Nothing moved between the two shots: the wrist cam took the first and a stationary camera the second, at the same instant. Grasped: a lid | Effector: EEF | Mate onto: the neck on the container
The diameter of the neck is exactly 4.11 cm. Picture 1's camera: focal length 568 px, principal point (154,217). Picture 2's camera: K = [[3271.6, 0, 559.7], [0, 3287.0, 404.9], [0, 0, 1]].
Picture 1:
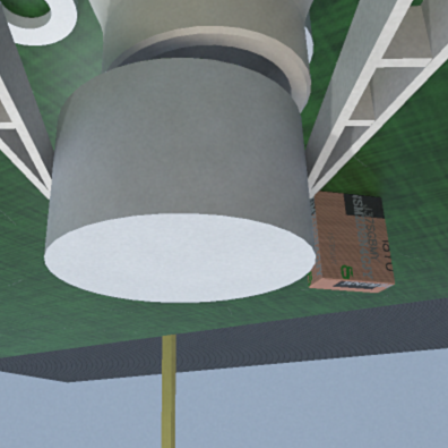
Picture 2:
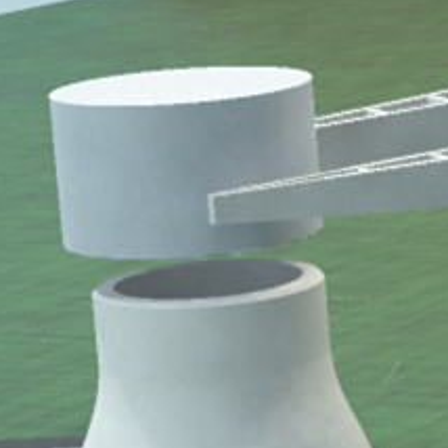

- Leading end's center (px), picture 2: (193,235)
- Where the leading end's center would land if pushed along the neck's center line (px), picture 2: (197,276)
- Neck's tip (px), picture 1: (204,102)
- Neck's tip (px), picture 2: (208,280)
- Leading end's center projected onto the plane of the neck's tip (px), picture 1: (178,103)
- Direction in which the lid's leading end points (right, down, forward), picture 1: [0.01, -0.92, 0.40]
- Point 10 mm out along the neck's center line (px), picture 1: (204,146)
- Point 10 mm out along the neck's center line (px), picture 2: (203,224)
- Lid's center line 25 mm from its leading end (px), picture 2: (181,95)
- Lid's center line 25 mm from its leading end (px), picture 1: (178,258)
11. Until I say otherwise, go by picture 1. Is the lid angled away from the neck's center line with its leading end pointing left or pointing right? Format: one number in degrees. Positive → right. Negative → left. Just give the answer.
0
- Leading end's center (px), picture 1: (178,135)
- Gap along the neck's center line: 7.4 mm
